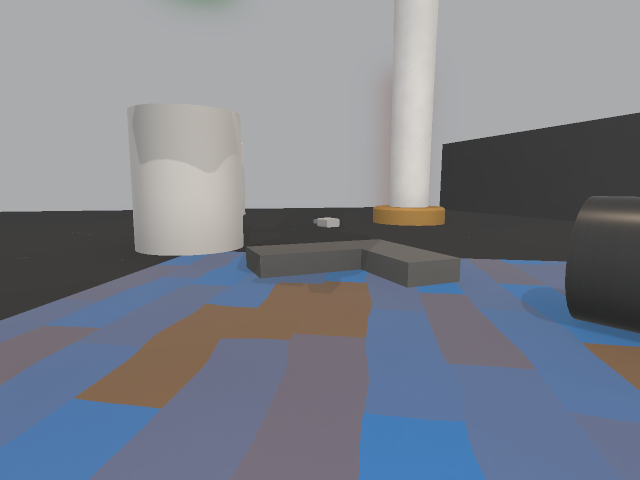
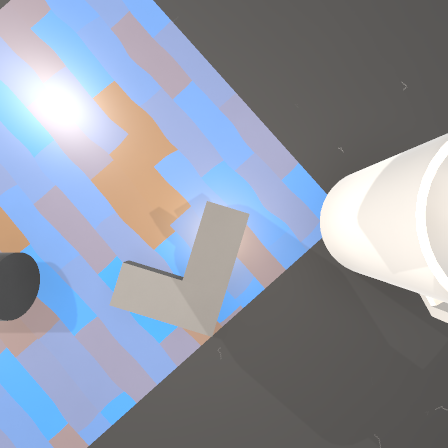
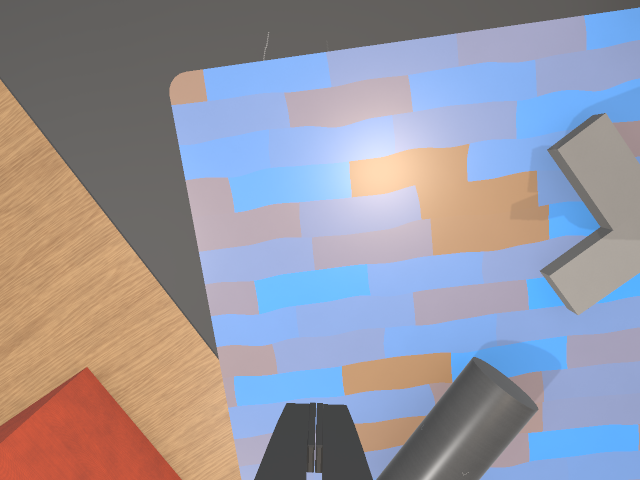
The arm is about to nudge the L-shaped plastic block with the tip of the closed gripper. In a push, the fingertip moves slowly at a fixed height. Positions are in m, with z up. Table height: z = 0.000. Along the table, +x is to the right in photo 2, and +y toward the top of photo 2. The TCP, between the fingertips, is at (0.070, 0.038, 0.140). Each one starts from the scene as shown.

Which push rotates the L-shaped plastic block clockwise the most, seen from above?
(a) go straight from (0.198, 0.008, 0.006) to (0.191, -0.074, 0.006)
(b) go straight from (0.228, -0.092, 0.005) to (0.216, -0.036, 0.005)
(a)
